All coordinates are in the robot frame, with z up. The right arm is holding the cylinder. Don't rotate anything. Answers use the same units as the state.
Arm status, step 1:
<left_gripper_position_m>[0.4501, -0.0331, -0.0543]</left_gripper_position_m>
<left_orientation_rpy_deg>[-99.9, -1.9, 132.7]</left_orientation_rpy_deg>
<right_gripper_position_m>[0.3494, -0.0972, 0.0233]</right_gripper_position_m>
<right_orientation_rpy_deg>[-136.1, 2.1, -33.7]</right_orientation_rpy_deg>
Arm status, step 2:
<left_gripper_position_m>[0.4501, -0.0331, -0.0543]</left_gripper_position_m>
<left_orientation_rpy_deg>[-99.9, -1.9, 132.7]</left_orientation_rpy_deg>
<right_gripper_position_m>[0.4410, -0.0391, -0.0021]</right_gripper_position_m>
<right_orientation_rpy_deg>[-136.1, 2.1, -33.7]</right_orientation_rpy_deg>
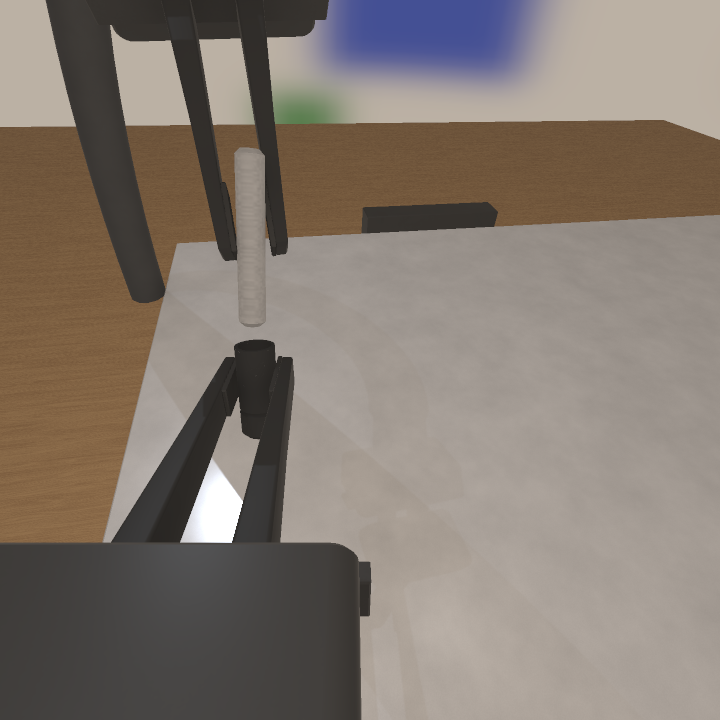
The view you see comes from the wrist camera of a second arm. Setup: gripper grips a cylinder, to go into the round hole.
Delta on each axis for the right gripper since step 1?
[0.0916, 0.0581, -0.0254]

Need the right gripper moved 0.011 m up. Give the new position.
[0.4410, -0.0391, 0.0089]
